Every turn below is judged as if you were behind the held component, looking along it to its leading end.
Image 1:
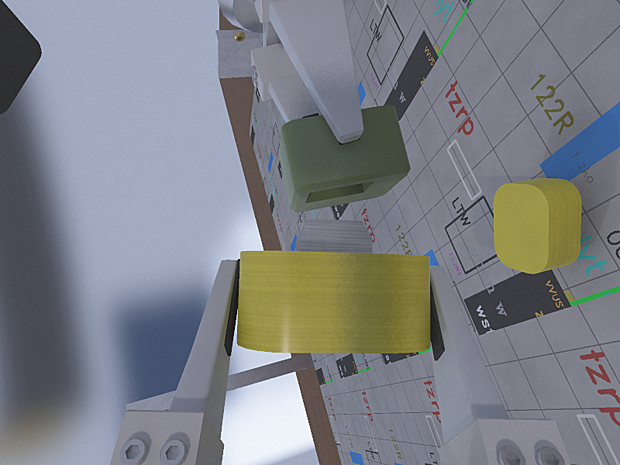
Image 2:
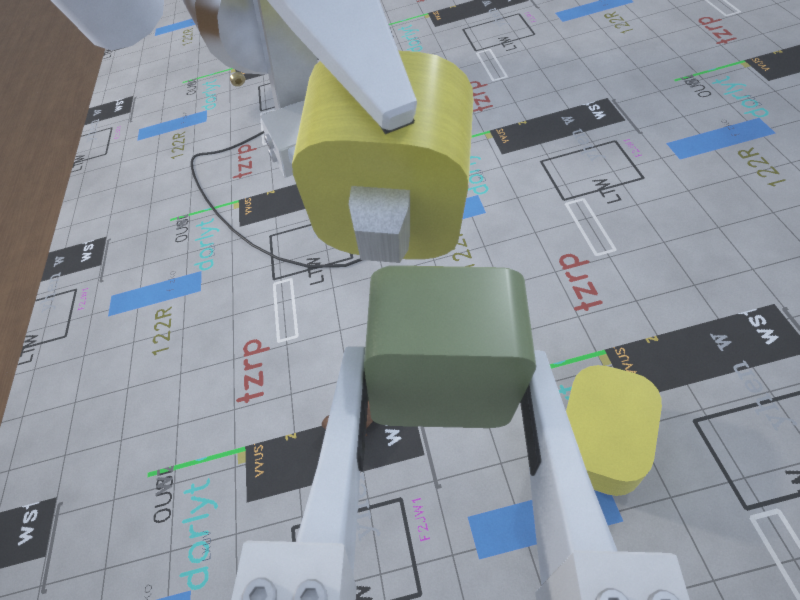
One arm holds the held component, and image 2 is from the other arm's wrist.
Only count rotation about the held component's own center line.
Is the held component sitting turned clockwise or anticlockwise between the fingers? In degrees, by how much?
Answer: clockwise, 6°
